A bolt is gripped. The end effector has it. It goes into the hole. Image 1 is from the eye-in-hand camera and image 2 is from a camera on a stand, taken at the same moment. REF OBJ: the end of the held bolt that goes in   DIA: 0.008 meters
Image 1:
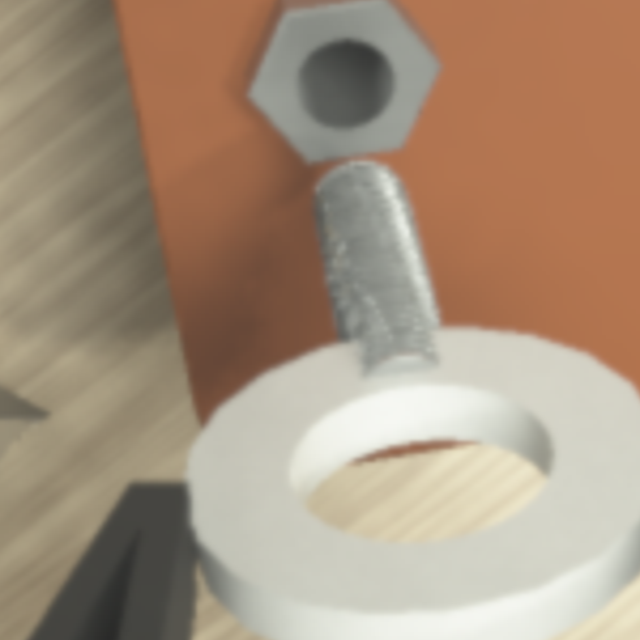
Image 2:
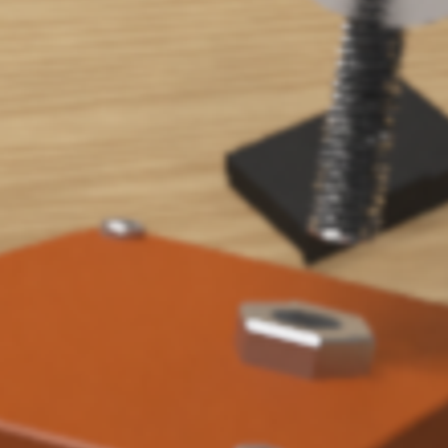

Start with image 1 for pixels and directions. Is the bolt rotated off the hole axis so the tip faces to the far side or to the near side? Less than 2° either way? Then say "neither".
neither
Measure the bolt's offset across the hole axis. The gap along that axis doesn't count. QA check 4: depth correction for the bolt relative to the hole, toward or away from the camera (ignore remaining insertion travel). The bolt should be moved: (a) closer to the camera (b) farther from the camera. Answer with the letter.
a
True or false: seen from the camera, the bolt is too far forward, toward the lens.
False
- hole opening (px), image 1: (345, 84)
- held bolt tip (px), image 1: (359, 200)
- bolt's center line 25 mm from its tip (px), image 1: (397, 365)
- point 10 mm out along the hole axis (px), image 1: (358, 140)
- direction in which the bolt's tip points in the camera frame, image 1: [-0.14, -0.61, 0.78]
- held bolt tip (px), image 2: (342, 235)
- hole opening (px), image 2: (307, 319)
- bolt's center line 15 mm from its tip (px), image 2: (363, 104)
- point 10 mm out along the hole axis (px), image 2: (320, 233)
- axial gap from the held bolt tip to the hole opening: 9.1 mm
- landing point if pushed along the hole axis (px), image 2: (330, 311)
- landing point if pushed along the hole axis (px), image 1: (347, 148)
